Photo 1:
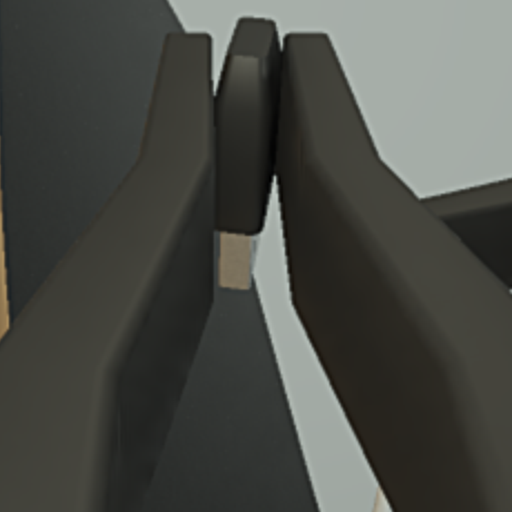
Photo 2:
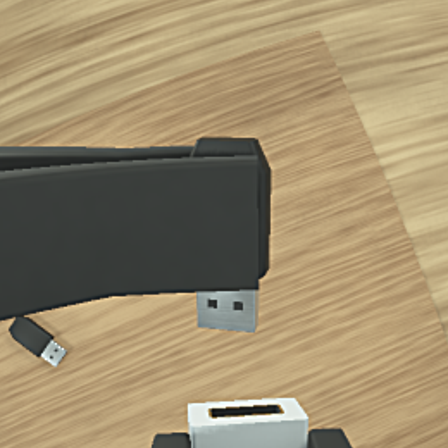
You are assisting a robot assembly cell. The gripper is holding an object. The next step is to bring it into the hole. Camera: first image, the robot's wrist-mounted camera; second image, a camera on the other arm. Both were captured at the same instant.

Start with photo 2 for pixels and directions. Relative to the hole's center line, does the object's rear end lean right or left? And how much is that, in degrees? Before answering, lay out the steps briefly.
Tip at [228, 326]
30 mm back along its center line: [227, 182]
If it were straight, that would be at [224, 179]
The difference has a component of 3.5 px right
At about 5.2 px/mm, that's 3.5 / 5.2 = 0.7 mm
Its rear end leans asin(0.7 / 30) = 1° that way, so its tip points left
Answer: right, 1 degree

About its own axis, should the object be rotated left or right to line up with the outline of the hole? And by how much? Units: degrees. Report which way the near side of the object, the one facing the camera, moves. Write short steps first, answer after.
Across its tip, its midline runs from [199, 323] to [256, 328]
Matched to the hole, that would run from [198, 327] to [257, 324]
So it's rolled about 20° left
Answer: right, 20 degrees

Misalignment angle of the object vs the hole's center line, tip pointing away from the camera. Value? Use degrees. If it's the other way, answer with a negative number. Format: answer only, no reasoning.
14

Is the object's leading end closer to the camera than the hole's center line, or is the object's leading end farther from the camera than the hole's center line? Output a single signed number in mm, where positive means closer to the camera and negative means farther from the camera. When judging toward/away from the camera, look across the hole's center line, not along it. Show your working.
Photo 2: tip at [228, 326], hole at [245, 411]
Photo 1: tip at [240, 261], hole at [386, 265]
Let g be the gap along the axis, d the offset away from photo 2's camera, and s the offset to the right in photo 2
s ≈ -2.9 mm
In photo 2 it looks 17.5 mm out along the axis: 0.95 g + 0.32 d = 17.5
In photo 1 it looks -21.5 mm across the axis (right is positive): -0.99 d - 0.12 s = -21.5
Solving: g = 11.0 mm, d = 22.1 mm
Answer: -22.1

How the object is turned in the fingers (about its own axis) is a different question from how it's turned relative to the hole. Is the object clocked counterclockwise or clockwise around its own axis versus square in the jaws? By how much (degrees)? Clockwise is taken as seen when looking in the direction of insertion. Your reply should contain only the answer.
clockwise, 11 degrees
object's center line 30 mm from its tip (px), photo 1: [249, 92]
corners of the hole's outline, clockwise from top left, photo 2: [209, 409], [277, 404], [282, 413], [212, 417]
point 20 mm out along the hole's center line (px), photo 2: [243, 298]
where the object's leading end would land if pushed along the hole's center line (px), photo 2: [229, 378]
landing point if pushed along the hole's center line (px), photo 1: [254, 308]

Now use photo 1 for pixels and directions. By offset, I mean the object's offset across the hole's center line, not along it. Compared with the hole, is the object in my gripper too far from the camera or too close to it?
It's too close to the camera.

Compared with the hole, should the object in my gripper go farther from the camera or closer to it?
It should go farther from the camera.
